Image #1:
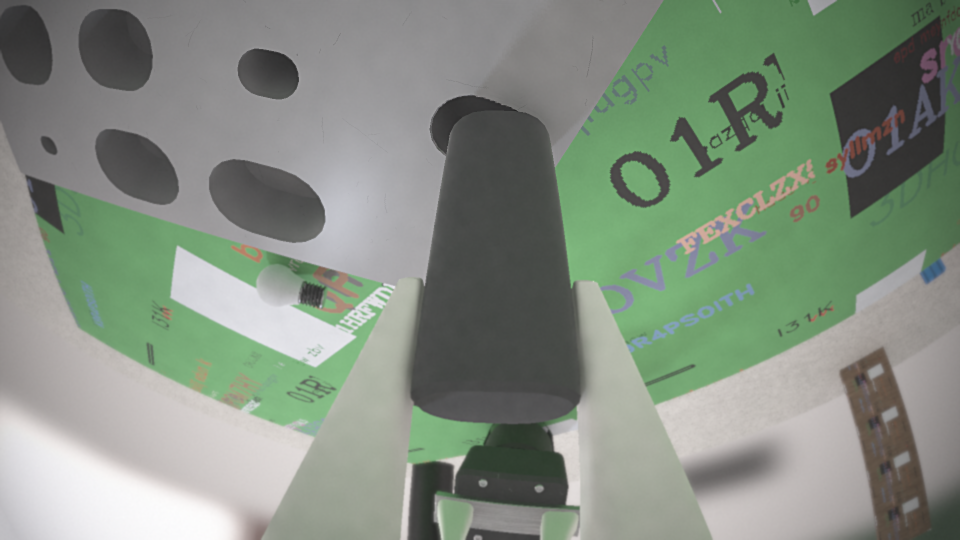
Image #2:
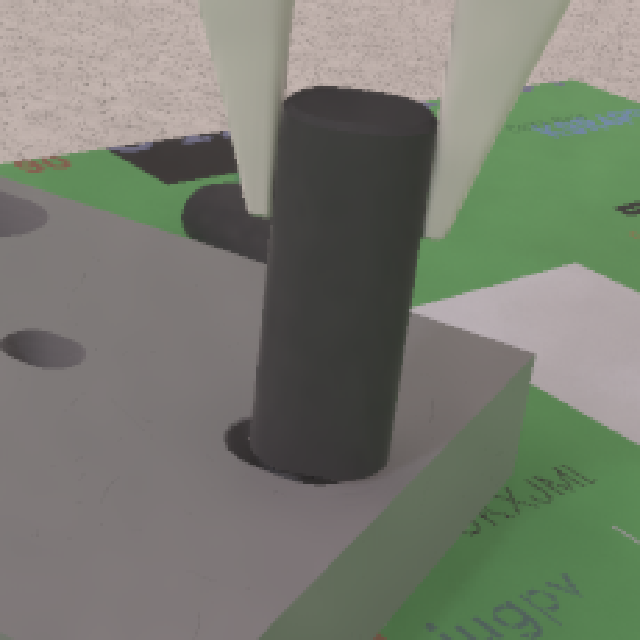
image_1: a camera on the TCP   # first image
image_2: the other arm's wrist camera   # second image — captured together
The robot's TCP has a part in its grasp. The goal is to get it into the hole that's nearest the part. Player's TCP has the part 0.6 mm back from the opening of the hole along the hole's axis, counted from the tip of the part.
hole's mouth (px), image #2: [294, 447]
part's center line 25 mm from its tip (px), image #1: [499, 213]
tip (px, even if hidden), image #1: [499, 140]
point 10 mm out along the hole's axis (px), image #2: [301, 396]

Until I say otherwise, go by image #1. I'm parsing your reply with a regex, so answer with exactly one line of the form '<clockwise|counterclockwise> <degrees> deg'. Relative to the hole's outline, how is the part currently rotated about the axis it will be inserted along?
counterclockwise 23 deg

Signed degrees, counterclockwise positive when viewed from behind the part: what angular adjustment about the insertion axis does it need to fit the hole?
-23

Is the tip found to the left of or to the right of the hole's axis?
right
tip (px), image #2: [318, 452]
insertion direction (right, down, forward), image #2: [-0.11, 0.93, 0.35]
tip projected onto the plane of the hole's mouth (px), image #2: [318, 454]
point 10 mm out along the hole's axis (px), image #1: [480, 158]
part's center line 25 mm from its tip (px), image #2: [334, 323]
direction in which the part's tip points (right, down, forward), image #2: [-0.09, 0.91, 0.40]
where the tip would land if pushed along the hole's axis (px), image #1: [499, 139]
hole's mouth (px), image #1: [482, 135]

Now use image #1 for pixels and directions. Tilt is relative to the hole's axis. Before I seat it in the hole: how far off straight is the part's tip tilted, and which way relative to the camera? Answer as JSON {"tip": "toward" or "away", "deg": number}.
{"tip": "toward", "deg": 3}

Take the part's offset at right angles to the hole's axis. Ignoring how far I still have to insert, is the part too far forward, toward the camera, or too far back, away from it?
It's too far back.

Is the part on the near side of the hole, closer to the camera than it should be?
No

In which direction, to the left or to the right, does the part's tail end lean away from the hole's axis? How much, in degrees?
left, 1 degree
